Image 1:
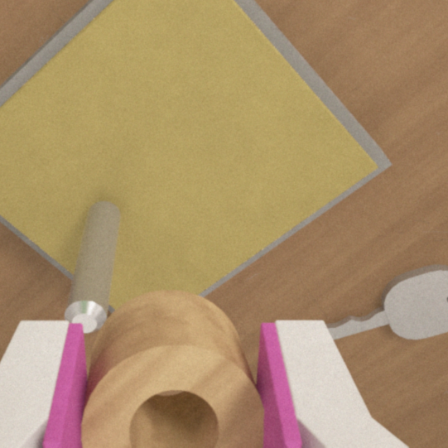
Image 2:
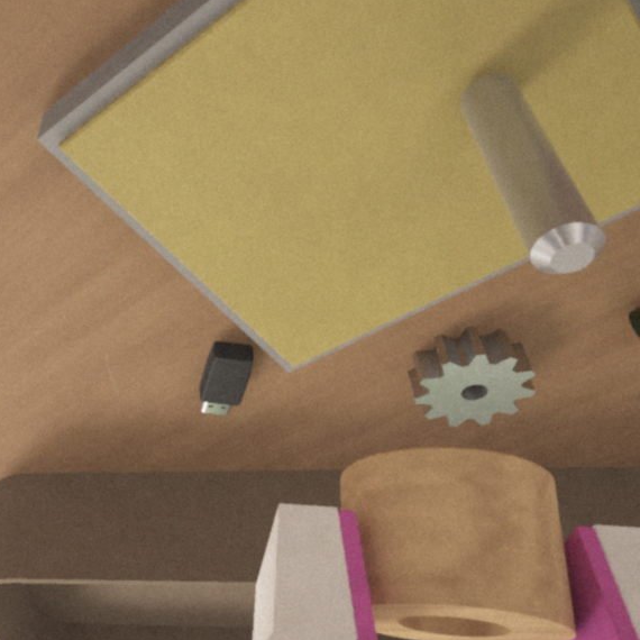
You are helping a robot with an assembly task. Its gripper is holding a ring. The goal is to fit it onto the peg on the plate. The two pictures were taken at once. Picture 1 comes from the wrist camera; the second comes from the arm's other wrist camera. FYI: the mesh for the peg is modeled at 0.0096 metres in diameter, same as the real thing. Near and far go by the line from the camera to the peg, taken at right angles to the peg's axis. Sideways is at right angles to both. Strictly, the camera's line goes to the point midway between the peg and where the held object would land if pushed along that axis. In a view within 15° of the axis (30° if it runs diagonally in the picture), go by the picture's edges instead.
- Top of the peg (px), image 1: (84, 323)
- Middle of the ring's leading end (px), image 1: (167, 361)
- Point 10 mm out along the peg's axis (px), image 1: (78, 357)
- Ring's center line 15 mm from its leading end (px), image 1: (172, 415)
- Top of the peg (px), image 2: (572, 258)
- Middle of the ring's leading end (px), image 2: (442, 480)
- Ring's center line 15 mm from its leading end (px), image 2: (450, 595)
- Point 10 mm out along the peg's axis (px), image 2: (597, 307)
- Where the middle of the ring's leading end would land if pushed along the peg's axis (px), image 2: (403, 335)
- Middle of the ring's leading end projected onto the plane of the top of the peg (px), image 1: (167, 261)
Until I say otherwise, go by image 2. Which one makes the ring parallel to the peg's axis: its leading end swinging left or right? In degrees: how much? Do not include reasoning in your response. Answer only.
Left, 11°
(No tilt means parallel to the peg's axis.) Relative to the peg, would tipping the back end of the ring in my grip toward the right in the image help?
Yes
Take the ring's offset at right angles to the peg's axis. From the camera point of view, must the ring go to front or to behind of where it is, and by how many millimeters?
To front, 5 mm
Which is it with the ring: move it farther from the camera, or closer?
Move it closer to the camera, 5 mm.
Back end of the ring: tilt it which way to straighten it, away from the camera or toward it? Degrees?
Toward the camera, 13°
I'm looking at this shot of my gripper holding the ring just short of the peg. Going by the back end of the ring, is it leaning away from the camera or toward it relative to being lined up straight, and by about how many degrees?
Away from the camera, 13°
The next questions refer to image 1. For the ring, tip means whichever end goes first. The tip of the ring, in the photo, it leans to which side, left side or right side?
left
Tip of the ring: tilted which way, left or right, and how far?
2° to the left
